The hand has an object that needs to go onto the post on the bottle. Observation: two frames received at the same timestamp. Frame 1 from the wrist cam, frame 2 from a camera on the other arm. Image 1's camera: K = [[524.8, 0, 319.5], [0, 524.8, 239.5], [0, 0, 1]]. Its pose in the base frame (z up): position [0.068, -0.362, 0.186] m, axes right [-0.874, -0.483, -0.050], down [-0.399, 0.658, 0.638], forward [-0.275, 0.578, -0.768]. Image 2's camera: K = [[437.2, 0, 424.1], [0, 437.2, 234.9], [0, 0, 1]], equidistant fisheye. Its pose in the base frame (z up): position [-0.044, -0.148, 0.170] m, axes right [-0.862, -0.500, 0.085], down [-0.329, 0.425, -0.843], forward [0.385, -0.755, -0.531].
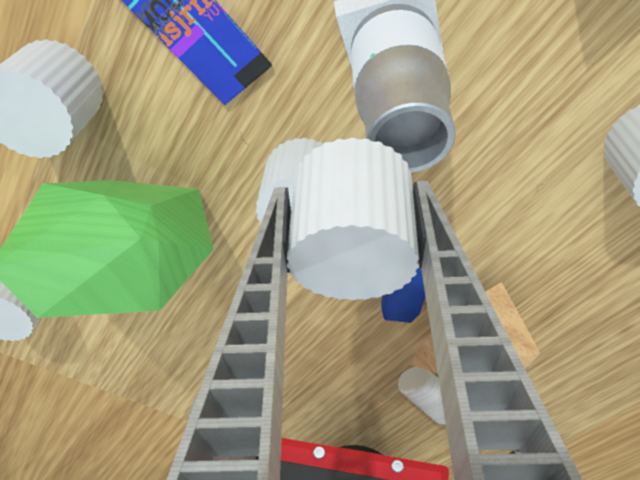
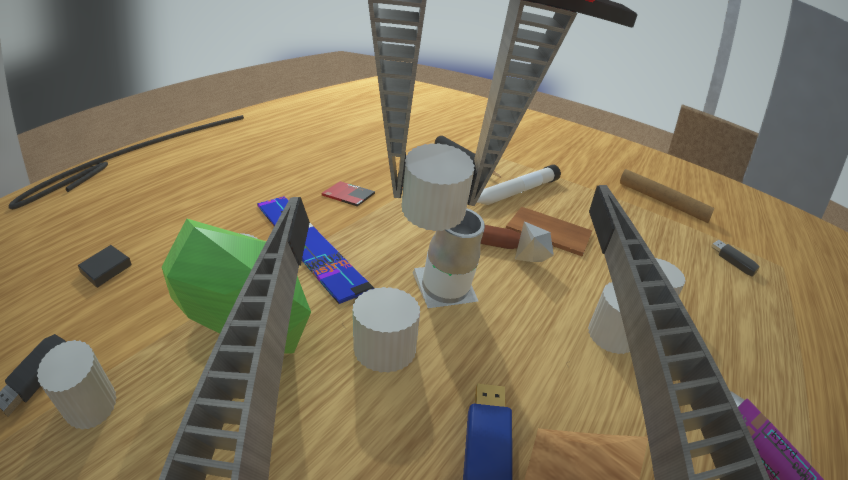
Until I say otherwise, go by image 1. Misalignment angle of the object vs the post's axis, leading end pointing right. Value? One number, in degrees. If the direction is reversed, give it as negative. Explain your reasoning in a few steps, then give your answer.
Leading end at (352, 181)
20 mm back along its center line: (352, 247)
If it were straight, that would be at (356, 244)
The difference has a component of 4.8 px left
At about 4.51 px/mm, that's 4.8 / 4.51 = 1.1 mm
Its tail end leans asin(1.1 / 20) = 3° that way, so its leading end points right
Answer: +3

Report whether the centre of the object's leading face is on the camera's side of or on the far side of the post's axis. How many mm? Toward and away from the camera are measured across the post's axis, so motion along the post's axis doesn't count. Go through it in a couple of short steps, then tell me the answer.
Image 1: leading end at (352, 181), post at (411, 141)
Image 2: leading end at (433, 208), post at (462, 221)
Let g be the gap along the axis, d the offset away from image 1's camera, and s the offset to the right in image 1
s ≈ -15.5 mm
In image 1 it looks 6.7 mm out along the axis: 0.65 g + 0.76 d + 0.07 s = 6.7
In image 2 it looks 2.5 mm out along the axis: 0.78 g - 0.59 d + 0.22 s = 2.5
Solving: g = 9.3 mm, d = 2.3 mm
Answer: far side, 2.3 mm
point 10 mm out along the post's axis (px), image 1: (416, 168)
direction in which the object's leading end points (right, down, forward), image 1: [0.04, -0.80, 0.60]
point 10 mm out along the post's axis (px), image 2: (466, 204)
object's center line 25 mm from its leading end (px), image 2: (439, 162)
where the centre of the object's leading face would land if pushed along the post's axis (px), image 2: (430, 224)
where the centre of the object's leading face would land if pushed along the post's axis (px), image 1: (350, 156)

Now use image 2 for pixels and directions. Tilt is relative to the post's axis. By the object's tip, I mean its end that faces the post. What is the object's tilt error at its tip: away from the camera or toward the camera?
The tip is off by 3° away from the camera.

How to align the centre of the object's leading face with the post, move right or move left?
right

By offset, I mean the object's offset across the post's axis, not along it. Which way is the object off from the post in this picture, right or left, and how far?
Left, 14.0 mm
